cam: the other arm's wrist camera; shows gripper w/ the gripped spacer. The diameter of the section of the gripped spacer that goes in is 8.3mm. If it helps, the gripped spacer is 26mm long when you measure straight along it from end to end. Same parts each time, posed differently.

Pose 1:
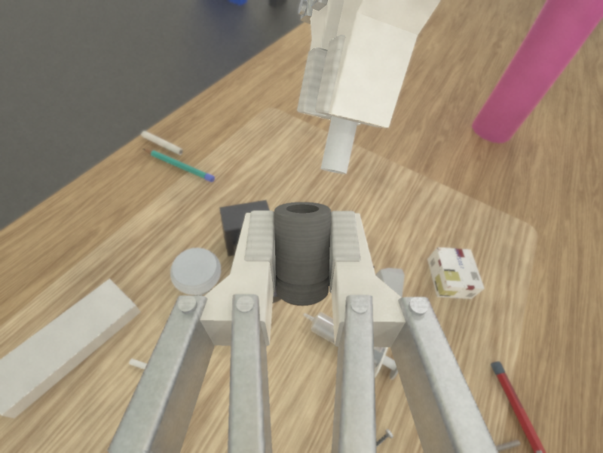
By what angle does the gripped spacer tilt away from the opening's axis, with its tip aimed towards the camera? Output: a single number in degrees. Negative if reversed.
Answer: 14
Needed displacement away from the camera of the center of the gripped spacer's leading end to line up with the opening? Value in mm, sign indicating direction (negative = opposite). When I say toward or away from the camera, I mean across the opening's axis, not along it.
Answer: -3.5
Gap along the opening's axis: 11.4 mm

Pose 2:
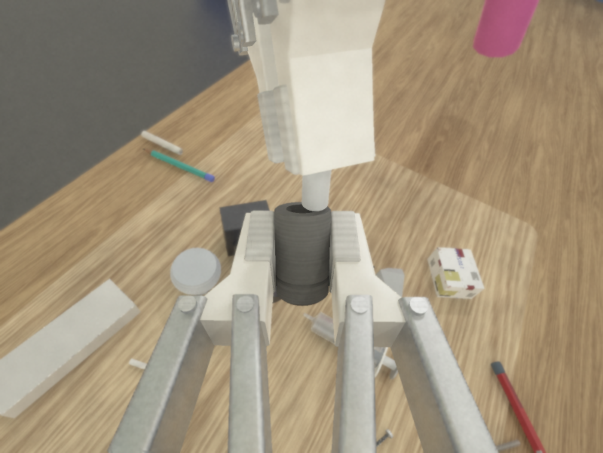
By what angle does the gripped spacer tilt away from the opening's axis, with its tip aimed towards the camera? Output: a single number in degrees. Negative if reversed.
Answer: -24
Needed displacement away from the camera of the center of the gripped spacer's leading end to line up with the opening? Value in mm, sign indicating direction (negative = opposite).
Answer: 1.0
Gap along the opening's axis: 2.2 mm

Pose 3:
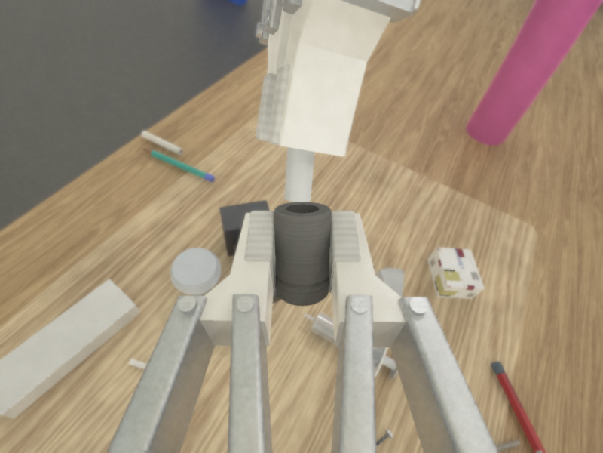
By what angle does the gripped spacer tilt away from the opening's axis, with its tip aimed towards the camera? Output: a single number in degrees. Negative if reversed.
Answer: 3
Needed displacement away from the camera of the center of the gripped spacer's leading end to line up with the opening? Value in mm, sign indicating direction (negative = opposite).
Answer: 0.5
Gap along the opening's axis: 3.2 mm

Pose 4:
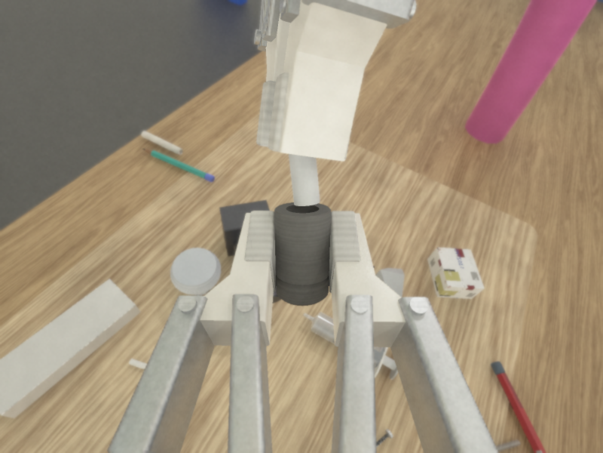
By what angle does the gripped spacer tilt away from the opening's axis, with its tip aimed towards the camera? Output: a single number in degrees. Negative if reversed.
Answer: 2
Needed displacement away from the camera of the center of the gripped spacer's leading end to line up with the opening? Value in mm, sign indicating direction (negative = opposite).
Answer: -0.3
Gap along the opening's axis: 1.8 mm

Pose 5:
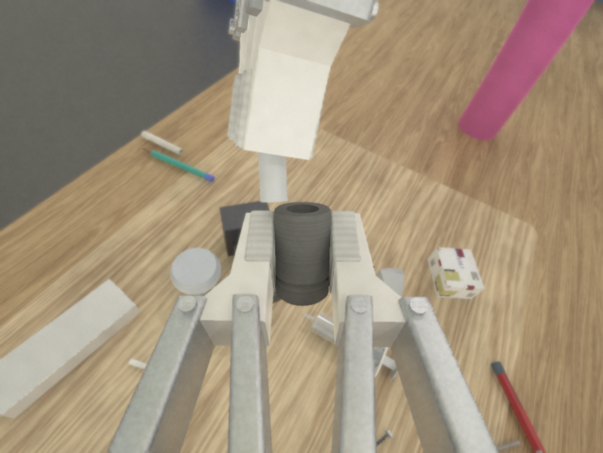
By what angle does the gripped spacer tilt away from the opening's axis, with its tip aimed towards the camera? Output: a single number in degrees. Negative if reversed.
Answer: 10
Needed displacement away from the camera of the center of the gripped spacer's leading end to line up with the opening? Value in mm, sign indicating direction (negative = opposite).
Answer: 2.4
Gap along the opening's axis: 3.1 mm

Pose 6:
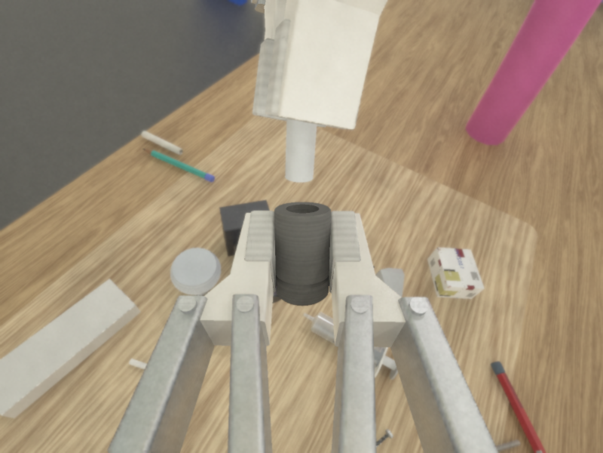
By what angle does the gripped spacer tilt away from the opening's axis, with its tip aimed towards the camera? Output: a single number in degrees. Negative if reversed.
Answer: -10
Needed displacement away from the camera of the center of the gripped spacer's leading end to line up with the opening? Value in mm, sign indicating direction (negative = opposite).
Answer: 4.7
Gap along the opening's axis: 10.8 mm

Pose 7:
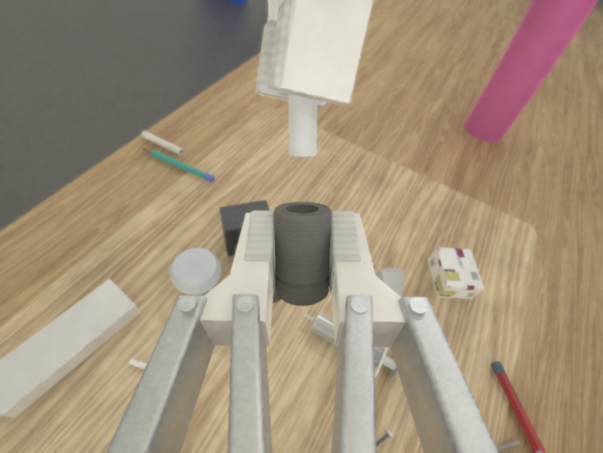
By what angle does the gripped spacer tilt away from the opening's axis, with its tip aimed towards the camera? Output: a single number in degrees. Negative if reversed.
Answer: 0
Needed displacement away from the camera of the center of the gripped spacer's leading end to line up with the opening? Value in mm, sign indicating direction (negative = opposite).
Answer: 0.0
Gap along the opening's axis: 16.8 mm

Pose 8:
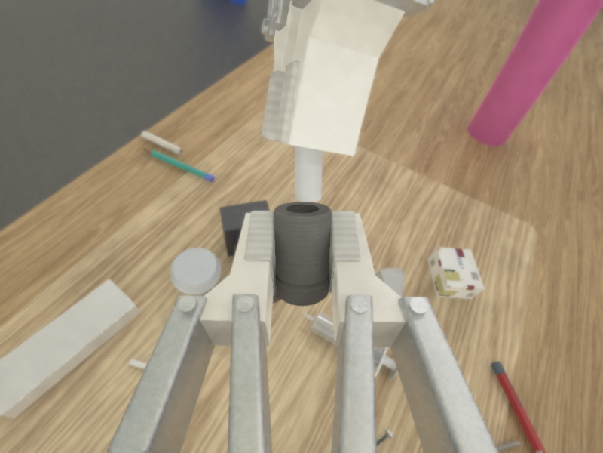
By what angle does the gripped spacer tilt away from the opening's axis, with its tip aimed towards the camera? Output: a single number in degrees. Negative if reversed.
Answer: 0
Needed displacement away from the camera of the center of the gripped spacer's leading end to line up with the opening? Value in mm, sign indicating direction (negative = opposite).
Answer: 1.6
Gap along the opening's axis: 3.7 mm
